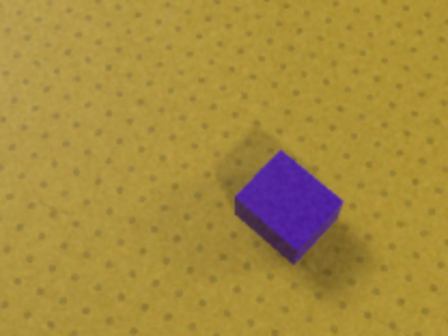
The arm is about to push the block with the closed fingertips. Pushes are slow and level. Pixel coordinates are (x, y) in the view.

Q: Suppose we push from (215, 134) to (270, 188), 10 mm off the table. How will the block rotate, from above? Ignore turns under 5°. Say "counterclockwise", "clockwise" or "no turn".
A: no turn
